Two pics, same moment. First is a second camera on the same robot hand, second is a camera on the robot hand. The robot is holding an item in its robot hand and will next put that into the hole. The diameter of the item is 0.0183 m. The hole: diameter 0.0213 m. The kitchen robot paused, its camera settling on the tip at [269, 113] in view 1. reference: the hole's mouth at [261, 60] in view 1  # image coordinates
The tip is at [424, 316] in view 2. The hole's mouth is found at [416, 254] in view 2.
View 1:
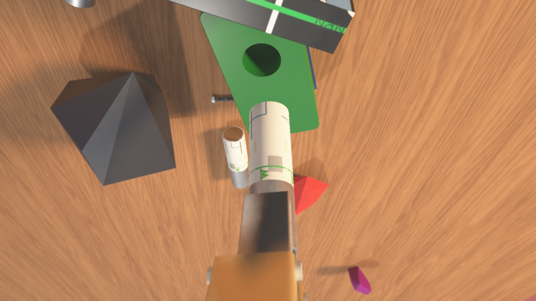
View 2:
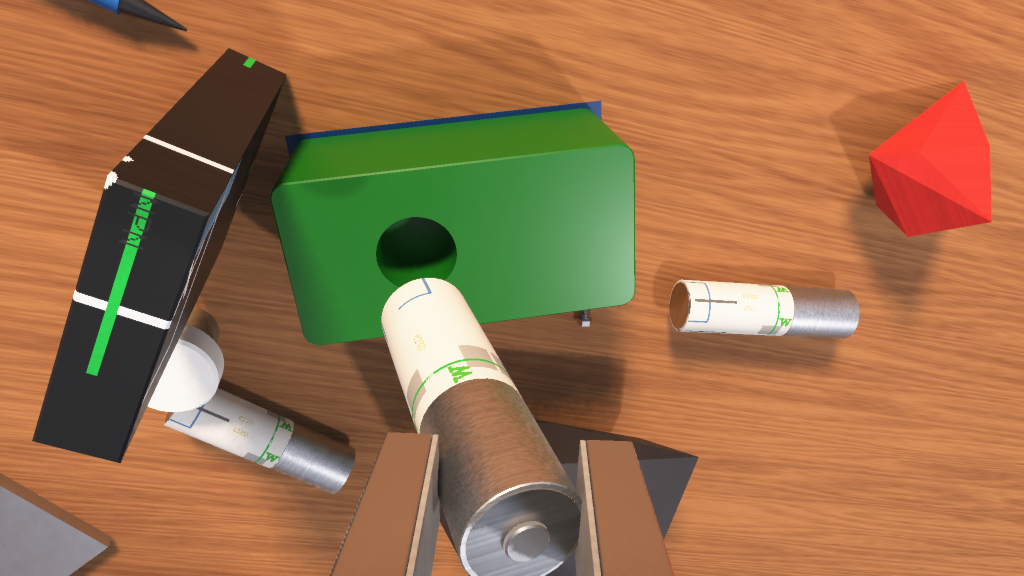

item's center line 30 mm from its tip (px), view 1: [270, 169]
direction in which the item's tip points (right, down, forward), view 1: [-0.02, -0.85, 0.52]
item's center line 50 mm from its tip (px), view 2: [493, 467]
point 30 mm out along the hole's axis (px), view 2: [417, 306]
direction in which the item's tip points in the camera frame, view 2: [-0.31, -0.43, 0.85]
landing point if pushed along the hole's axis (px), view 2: [421, 241]
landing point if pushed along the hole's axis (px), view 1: [268, 61]

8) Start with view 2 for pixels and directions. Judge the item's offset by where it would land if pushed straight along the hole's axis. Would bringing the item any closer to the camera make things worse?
Yes

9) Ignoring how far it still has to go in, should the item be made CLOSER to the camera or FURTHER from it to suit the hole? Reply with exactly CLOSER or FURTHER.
FURTHER

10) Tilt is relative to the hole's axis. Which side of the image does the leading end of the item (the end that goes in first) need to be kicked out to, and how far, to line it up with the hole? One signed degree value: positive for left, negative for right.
-11°

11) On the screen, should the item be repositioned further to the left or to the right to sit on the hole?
It should be repositioned further to the left.

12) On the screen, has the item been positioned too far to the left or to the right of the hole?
It has been positioned too far to the right.

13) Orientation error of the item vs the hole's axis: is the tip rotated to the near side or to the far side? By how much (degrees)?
0°

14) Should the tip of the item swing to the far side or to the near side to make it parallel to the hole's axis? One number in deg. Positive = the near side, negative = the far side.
0

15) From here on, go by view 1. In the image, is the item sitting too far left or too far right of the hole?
Right

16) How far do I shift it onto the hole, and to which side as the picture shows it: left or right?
4.0 mm to the left

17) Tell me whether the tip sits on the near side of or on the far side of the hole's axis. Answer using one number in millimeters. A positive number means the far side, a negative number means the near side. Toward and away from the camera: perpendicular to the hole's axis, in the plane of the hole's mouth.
0.7

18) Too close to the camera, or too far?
Too far.

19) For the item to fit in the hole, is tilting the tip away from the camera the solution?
Yes

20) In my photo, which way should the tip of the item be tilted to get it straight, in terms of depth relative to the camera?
Away from the camera
